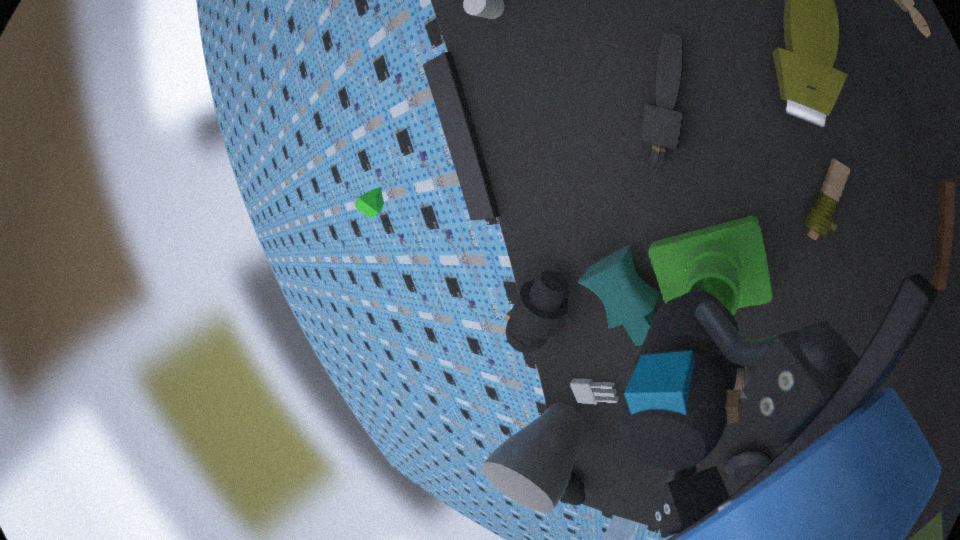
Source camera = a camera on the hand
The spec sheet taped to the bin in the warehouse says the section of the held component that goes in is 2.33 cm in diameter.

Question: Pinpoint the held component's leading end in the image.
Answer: (698, 310)

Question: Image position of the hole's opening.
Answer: (711, 300)

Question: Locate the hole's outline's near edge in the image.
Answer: (714, 277)

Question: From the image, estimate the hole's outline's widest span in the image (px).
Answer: 47

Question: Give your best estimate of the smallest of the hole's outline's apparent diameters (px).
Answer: 44

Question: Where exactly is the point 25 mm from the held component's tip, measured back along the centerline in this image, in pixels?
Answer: (691, 347)

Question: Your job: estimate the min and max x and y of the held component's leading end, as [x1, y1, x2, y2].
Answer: [677, 290, 720, 329]

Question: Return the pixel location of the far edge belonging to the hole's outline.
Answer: (708, 321)

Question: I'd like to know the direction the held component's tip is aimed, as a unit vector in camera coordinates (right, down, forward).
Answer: [0.61, -0.47, 0.64]

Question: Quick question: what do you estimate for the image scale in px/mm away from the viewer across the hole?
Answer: 1.9

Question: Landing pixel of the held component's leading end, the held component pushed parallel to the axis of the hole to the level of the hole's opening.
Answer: (702, 289)

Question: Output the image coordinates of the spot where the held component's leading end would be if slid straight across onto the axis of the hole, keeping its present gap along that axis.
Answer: (708, 321)

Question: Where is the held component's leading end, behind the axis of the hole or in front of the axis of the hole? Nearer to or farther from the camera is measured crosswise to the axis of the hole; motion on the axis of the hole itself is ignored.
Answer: in front

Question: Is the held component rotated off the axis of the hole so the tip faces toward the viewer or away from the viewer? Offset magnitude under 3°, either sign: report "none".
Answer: none

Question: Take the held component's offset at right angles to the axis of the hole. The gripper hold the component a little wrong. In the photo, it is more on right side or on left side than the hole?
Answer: Left side
